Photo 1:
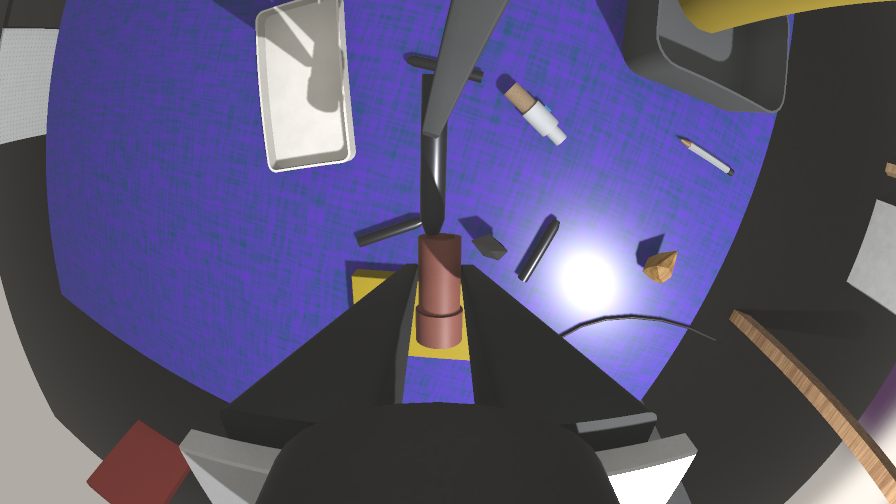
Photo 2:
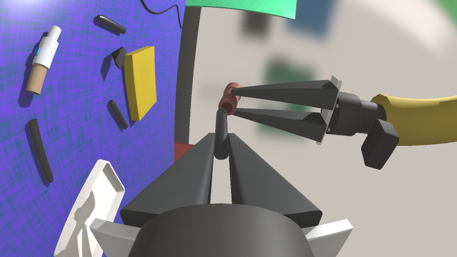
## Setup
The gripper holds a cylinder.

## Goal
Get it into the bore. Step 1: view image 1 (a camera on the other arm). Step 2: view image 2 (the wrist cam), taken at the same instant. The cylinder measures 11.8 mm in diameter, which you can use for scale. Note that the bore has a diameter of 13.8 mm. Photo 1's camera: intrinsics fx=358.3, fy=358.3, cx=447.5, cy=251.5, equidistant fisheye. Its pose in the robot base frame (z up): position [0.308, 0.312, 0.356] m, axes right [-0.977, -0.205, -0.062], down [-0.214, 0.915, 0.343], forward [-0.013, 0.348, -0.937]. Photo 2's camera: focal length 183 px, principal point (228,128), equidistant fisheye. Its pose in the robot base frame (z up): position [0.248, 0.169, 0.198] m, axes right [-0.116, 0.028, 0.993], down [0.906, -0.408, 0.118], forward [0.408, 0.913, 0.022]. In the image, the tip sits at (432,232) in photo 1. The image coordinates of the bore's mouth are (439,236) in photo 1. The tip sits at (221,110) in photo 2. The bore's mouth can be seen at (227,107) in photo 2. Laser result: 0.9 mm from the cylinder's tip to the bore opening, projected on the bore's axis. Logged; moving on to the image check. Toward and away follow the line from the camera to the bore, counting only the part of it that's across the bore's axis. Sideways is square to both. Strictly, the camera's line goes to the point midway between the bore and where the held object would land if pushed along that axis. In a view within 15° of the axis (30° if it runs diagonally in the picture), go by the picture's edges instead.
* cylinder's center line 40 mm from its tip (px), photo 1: (433,149)
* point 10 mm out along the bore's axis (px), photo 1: (440,215)
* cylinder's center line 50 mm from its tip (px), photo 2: (221,136)
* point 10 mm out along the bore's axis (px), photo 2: (225,111)
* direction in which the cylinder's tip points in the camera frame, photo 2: [-0.03, -0.56, 0.83]
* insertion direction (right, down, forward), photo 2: [0.18, -0.56, 0.81]
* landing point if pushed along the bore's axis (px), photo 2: (221,110)
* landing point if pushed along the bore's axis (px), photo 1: (432,234)

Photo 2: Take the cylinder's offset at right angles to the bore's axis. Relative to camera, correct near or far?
Near

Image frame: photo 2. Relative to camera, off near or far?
Far

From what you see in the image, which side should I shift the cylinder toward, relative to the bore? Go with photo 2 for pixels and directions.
The right

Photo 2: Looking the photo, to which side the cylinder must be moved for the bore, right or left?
Right

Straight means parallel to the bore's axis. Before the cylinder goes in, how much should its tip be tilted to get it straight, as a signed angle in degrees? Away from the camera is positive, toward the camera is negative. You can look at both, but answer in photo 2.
-4°

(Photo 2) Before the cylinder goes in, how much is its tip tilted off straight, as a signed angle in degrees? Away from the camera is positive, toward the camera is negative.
+4°

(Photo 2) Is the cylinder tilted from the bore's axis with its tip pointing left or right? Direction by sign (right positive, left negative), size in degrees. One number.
-11

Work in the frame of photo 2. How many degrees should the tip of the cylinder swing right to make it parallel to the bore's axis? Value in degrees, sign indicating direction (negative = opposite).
11

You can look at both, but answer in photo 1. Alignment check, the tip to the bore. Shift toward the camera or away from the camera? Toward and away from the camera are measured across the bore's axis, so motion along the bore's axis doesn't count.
toward

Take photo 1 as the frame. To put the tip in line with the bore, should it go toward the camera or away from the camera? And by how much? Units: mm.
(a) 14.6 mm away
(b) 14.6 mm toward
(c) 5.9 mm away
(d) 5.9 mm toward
d
